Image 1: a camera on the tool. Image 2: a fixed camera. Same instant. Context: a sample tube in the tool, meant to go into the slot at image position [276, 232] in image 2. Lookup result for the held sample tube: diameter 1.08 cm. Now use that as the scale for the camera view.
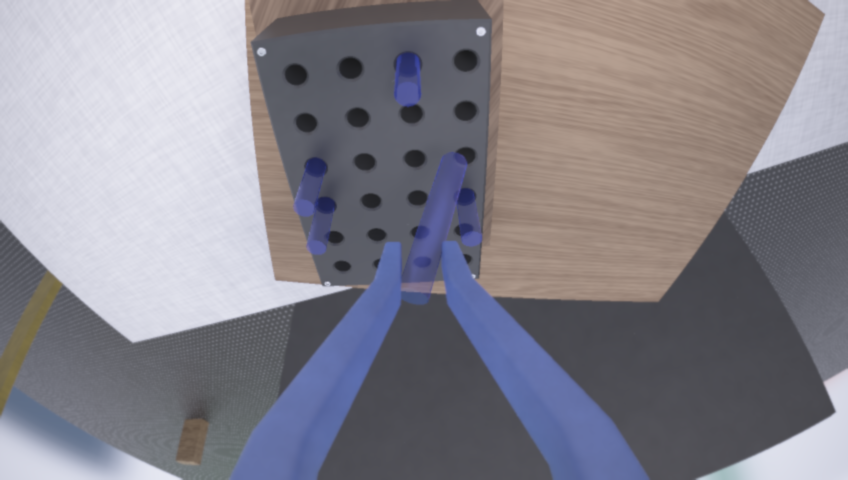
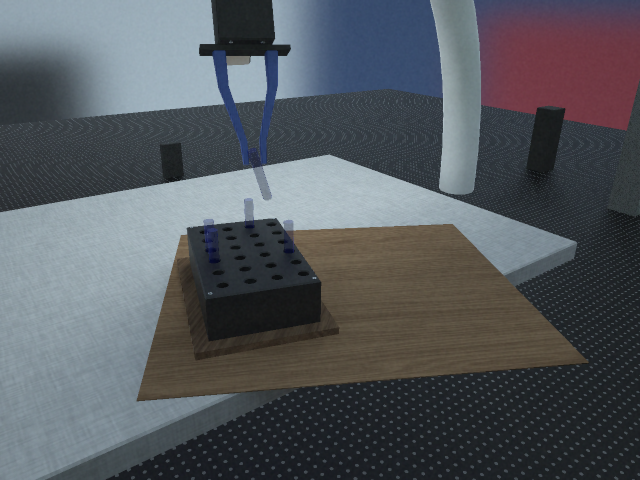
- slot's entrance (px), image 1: (465, 112)
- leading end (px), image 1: (454, 160)
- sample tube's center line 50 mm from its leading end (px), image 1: (423, 260)
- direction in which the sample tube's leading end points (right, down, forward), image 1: [0.26, -0.80, 0.55]
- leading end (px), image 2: (267, 198)
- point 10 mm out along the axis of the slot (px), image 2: (276, 224)
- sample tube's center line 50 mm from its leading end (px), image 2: (255, 161)
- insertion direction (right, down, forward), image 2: [-0.02, 0.92, 0.40]
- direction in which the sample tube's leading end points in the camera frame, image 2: [0.20, 0.76, 0.62]
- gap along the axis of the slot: 45 mm
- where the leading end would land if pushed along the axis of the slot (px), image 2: (268, 233)
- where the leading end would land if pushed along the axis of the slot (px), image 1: (446, 112)
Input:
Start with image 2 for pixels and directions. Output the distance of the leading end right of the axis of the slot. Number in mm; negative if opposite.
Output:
-10
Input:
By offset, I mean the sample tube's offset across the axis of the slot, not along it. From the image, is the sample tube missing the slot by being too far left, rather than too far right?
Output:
Yes
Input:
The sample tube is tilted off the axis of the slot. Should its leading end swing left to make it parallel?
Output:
yes
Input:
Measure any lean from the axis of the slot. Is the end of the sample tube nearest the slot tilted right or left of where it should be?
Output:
right
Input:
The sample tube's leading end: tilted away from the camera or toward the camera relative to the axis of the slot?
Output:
away
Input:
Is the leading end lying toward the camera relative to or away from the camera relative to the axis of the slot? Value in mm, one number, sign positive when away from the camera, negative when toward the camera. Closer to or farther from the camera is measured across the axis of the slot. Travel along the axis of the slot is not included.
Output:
-2
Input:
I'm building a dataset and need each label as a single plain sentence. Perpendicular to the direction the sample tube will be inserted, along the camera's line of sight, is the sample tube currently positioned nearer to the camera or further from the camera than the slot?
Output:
It is positioned nearer to the camera.
